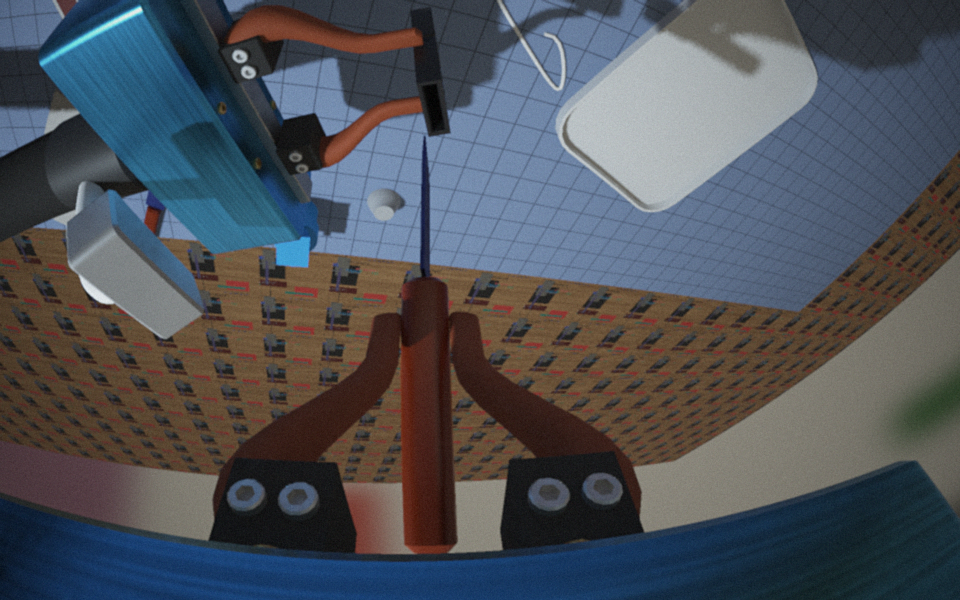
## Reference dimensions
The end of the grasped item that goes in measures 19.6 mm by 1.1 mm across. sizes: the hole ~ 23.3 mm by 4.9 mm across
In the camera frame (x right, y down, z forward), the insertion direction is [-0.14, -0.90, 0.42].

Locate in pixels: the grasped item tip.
[426, 154]

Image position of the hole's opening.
[434, 109]

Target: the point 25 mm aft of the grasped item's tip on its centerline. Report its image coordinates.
[425, 220]

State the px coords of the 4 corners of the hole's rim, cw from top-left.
[422, 86], [436, 84], [445, 130], [432, 132]

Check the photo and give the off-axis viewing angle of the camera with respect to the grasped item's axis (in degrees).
48

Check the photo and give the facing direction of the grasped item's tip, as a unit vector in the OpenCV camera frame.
[-0.05, -0.91, 0.41]

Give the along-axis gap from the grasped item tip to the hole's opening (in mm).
27.6

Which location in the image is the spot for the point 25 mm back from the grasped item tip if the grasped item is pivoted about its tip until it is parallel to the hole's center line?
[433, 218]

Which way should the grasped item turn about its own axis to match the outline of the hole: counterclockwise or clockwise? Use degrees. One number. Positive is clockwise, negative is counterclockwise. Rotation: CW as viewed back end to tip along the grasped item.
-5

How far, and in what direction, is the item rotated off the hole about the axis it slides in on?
5 degrees clockwise

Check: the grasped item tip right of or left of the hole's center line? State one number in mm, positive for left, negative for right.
+4.4

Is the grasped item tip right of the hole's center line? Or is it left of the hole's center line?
left

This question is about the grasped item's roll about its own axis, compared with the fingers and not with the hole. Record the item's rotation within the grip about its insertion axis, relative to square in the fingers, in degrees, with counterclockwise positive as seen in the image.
+3°

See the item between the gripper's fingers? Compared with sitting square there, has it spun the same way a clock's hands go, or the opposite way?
It has spun the opposite way to a clock's hands, by 3°.

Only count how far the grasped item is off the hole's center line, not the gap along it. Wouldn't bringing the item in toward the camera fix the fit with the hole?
No

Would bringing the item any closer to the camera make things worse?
Yes

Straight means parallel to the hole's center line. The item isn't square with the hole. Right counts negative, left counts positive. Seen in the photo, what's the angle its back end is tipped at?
5°
